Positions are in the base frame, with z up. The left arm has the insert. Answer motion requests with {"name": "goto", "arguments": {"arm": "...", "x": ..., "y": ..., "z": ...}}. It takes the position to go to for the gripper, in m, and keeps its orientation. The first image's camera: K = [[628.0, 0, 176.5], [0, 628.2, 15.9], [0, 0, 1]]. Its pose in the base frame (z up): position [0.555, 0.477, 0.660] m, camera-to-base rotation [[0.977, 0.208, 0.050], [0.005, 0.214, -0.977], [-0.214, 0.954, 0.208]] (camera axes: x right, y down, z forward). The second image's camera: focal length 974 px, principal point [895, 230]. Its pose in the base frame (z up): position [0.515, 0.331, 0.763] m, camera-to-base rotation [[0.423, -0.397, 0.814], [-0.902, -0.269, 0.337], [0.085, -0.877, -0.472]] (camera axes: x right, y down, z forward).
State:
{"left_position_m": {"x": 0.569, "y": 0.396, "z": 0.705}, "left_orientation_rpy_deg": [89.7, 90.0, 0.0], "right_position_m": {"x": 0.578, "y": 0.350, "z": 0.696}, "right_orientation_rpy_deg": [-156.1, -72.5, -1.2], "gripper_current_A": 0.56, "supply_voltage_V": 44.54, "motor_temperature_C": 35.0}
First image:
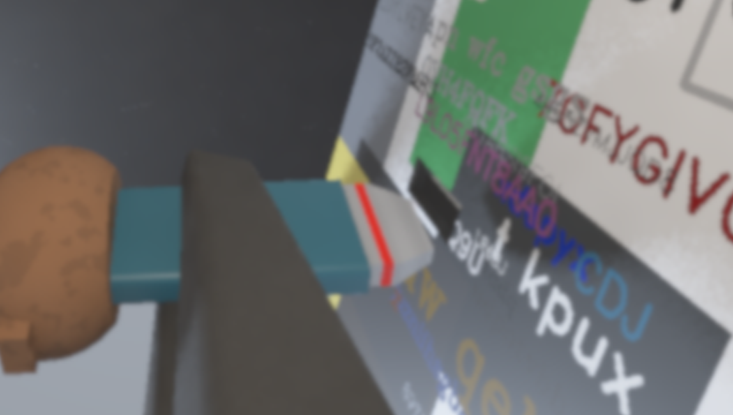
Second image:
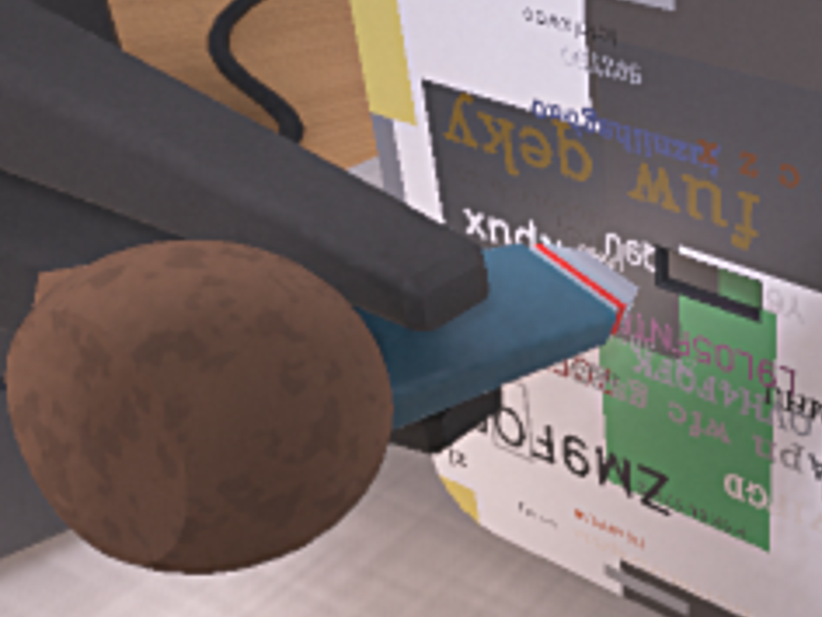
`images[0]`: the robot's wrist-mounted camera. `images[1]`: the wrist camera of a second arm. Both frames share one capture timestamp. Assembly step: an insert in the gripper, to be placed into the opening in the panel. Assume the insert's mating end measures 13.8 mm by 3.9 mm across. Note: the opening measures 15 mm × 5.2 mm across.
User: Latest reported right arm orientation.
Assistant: [-156.1, -72.5, -1.2]

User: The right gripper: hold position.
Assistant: {"name": "goto", "arguments": {"arm": "right", "x": 0.578, "y": 0.350, "z": 0.696}}

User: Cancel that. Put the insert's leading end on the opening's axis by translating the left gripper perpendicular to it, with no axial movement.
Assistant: {"name": "goto", "arguments": {"arm": "left", "x": 0.569, "y": 0.386, "z": 0.705}}
